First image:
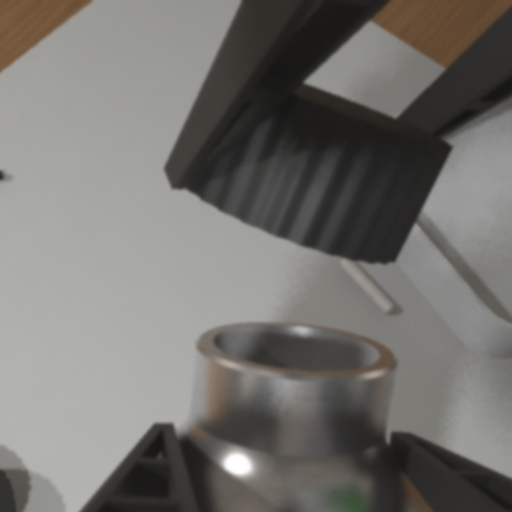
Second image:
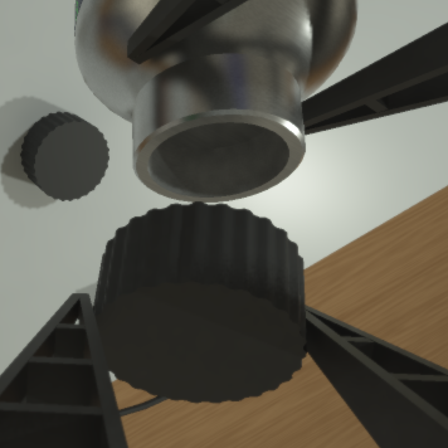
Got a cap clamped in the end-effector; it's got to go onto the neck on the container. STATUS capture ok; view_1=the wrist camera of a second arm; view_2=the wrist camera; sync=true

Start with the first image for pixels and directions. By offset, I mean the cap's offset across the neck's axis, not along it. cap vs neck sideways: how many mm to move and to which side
4.5 mm, right
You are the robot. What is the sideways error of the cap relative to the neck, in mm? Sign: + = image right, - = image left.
-4.5 mm
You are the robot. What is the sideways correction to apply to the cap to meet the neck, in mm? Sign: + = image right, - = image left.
+4.5 mm
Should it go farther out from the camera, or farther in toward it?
Farther in toward the camera, 7.9 mm.
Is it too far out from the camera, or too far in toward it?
Too far out from the camera, 7.9 mm.
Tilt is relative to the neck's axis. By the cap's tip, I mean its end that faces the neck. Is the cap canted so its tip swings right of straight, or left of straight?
Left
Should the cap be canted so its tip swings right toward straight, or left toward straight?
Right
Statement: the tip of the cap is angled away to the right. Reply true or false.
false
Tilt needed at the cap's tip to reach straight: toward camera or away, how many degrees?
Toward, 4°
